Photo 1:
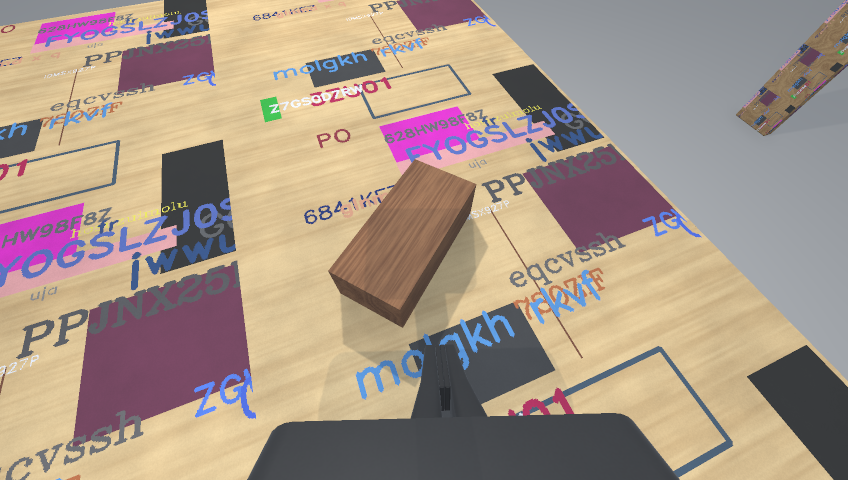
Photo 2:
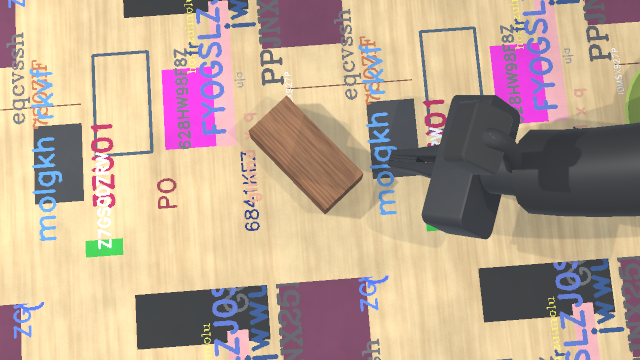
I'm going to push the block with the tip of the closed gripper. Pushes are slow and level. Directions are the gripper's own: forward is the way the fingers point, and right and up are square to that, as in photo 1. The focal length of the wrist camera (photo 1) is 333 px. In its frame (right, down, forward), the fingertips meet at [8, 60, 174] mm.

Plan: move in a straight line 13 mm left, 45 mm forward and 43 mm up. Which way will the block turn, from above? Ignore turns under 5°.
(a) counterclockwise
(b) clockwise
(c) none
b
